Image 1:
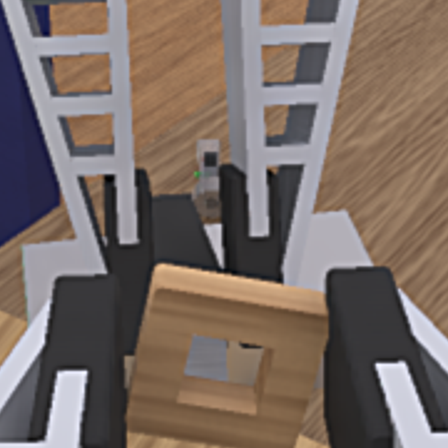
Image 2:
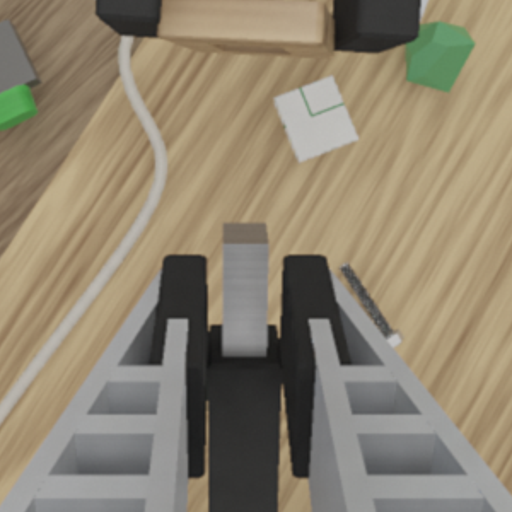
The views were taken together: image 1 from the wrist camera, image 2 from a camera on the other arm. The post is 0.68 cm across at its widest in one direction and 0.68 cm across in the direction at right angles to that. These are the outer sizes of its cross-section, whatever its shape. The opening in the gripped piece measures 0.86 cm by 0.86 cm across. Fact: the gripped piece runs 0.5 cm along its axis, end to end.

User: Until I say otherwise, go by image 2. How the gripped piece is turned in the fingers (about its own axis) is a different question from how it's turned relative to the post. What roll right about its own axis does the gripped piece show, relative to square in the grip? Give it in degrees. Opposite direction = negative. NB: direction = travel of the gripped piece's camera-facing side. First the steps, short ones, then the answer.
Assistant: Across its leading end, its midline runs from [177, 45] to [328, 53]
Square in the fingers, that would run from [174, 43] to [327, 54]
So it's rolled about 13° left
=> -13
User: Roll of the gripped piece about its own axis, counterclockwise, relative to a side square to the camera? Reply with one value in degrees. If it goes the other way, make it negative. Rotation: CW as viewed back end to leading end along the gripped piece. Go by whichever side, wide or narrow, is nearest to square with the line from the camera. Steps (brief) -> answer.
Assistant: Across its leading end, its midline runs from [177, 45] to [328, 53]
Square to the camera, that would run from [175, 44] to [327, 54]
So it's rolled about 11° clockwise
=> -11
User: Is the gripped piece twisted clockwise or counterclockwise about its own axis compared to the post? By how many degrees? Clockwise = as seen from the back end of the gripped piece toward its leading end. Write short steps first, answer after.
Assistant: Across its leading end, its midline runs from [177, 45] to [328, 53]
Matched to the post, that would run from [174, 43] to [327, 54]
So it's rolled about 13° clockwise
=> Clockwise, 13 degrees
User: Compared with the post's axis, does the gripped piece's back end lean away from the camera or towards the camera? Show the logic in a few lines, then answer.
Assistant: If it were straight, the gripped piece would be seen about 77° from end-on
It's seen about 95° from end-on
Its back end leans 95 - 77 = 18° away from the camera, so its leading end points towards the camera
=> Away
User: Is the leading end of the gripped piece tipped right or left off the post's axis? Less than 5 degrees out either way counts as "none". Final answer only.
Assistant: none
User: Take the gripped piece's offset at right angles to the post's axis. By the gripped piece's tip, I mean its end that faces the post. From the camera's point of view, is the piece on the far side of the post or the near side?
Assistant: The near side
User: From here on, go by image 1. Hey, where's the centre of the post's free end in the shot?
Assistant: [202, 359]
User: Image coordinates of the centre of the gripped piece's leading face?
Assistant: [223, 347]
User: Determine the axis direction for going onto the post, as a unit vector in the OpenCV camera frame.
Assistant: [-0.04, -0.04, 1.00]
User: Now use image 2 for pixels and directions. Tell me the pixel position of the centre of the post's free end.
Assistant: [245, 233]
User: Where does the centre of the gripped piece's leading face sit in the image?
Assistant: [251, 49]
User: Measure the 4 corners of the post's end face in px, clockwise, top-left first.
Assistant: [222, 223], [266, 223], [269, 244], [222, 244]
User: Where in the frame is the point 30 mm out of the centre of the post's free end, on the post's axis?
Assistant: [247, 37]
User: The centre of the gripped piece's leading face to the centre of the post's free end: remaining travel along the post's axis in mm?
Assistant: 31.3 mm
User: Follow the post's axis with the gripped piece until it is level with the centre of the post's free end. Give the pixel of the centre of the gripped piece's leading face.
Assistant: [248, 276]
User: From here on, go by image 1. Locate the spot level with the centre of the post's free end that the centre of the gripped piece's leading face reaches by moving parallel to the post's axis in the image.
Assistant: [197, 270]
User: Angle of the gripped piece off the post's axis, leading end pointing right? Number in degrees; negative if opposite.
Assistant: 8
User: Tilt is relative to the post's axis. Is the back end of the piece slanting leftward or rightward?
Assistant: It slants leftward.
